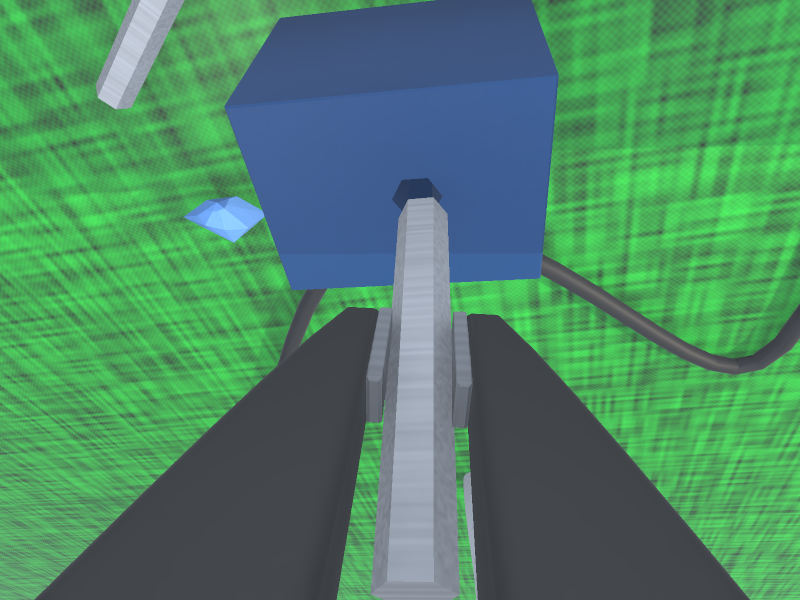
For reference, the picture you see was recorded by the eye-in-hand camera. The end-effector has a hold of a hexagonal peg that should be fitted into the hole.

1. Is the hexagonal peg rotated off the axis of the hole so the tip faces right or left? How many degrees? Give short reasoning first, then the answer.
Tip at (422, 216)
50 mm back along its center line: (418, 437)
If it were straight, that would be at (412, 437)
The difference has a component of 5.2 px right
At about 7.38 px/mm, that's 5.2 / 7.38 = 0.7 mm
Its tail end leans asin(0.7 / 50) = 1° that way, so its tip points left
So: left, 1 deg
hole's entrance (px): (417, 197)
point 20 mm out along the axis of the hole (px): (413, 260)
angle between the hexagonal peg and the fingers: 16 deg
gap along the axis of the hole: 6.6 mm
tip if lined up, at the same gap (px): (415, 216)
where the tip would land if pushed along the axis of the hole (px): (423, 197)
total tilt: 1 deg
